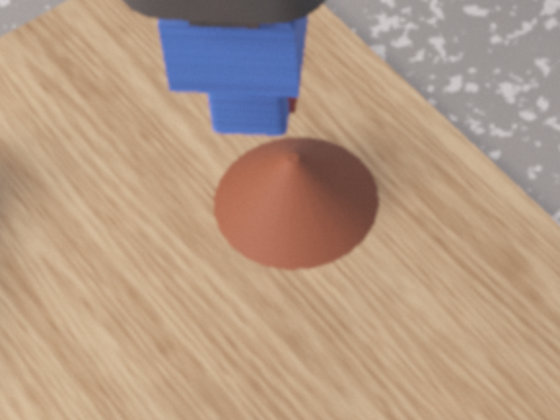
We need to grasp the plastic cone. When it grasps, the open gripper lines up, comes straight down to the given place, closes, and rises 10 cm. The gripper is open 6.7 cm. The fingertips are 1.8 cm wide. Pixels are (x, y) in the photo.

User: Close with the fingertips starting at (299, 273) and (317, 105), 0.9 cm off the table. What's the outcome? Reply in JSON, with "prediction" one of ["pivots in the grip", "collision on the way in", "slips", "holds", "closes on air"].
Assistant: {"prediction": "slips"}
